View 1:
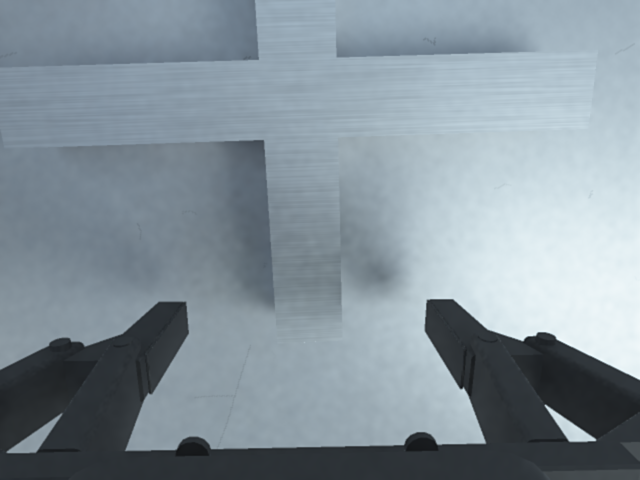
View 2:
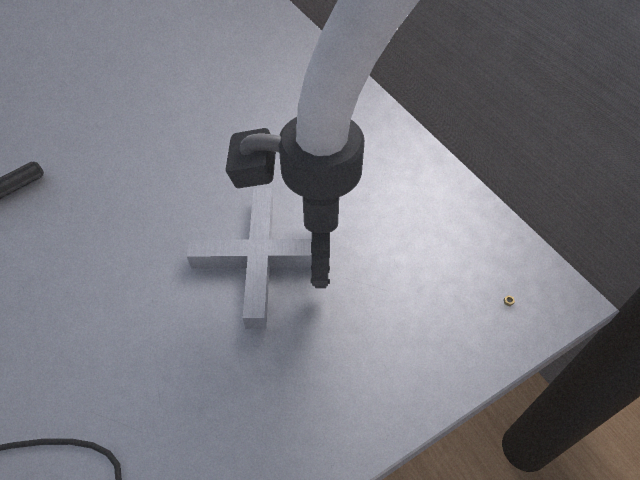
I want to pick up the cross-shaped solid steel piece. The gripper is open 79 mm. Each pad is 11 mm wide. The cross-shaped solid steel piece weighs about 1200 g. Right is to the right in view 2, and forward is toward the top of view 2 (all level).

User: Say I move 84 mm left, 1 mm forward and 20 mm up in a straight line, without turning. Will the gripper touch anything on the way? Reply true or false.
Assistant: false
